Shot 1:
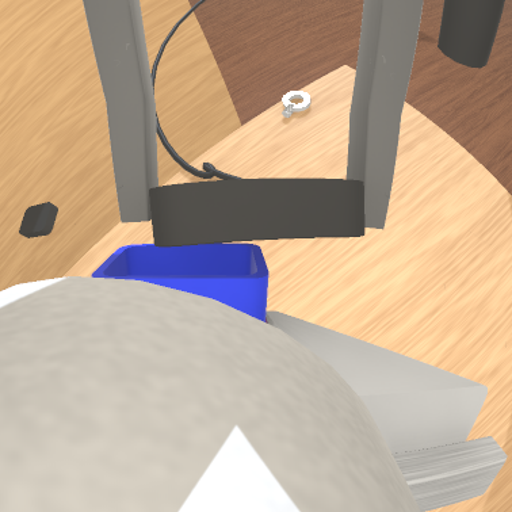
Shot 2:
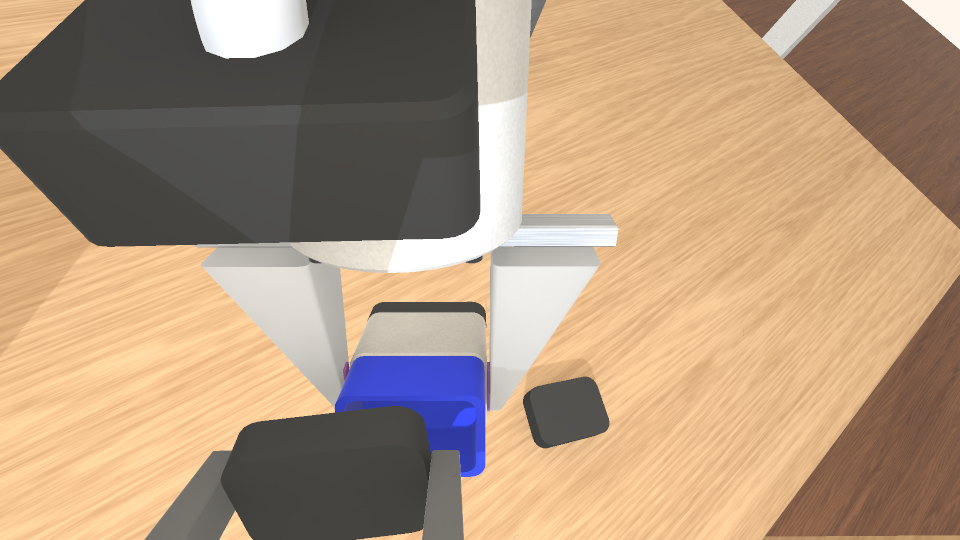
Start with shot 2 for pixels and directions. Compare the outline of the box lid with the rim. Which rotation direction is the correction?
Clockwise
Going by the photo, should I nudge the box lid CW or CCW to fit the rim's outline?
Nudge it 5° CW.
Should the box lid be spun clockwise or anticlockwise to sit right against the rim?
clockwise
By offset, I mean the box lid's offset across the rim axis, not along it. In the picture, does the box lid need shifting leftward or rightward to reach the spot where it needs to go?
It needs shifting rightward.
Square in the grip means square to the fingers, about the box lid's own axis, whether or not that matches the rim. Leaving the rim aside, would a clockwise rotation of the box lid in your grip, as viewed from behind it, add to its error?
No
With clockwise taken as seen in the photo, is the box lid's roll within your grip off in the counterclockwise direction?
Yes
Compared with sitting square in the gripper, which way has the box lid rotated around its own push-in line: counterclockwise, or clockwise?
It has rotated counterclockwise, by 5 degrees.
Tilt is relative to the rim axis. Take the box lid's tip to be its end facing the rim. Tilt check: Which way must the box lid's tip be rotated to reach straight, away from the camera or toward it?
The tip must be rotated 7° away from the camera.
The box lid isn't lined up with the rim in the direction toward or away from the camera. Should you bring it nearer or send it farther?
Nearer
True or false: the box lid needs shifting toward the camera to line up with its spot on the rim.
True
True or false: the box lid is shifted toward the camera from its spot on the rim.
False
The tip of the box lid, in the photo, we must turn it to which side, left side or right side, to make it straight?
right
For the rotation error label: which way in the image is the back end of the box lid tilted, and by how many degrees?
Right, 6°
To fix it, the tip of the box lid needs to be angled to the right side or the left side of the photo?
It needs to be angled to the right side.
